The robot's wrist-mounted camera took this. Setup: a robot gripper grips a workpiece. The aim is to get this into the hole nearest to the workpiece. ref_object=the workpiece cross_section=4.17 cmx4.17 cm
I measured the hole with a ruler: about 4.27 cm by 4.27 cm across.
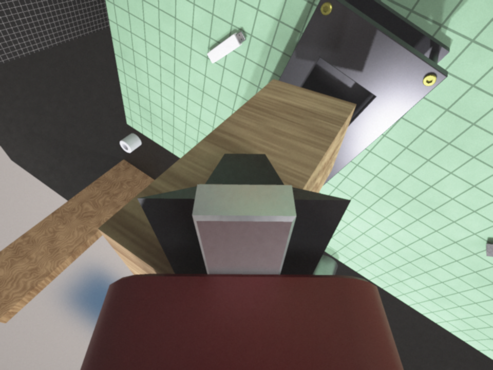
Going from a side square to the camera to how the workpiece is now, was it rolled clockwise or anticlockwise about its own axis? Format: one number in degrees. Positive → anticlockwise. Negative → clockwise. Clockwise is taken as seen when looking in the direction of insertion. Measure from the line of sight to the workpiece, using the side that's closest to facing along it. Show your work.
Across its tip, its midline runs from (269, 115) to (342, 141)
Square to the camera, that would run from (273, 103) to (335, 151)
So it's rolled about 22° anticlockwise
Answer: 22
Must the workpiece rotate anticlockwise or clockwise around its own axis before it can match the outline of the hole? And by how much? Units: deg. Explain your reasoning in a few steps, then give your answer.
Across its tip, its midline runs from (269, 115) to (342, 141)
Matched to the hole, that would run from (273, 104) to (336, 151)
So it's rolled about 20° anticlockwise
Answer: Clockwise, 20 degrees
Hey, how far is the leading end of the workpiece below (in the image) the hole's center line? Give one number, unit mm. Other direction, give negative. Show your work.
Tip at (304, 127), hole at (327, 102)
Gap along the axis ≈ 53.2 mm
Pushed straight in, it lands at (333, 86)
Its miss has a component of 17.3 px toward the top of the picture
Scale that way ≈ 1.44 px/mm
Offset = 17.3 / 1.44 = 12.0 mm
Answer: -12.0
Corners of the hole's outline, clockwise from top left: (319, 57), (375, 96), (333, 140), (287, 107)
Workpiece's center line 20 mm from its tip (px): (287, 148)
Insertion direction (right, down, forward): [0.49, -0.64, 0.59]
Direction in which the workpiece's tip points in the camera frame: [0.53, -0.63, 0.57]
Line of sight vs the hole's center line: 30 degrees
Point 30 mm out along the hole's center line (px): (312, 124)
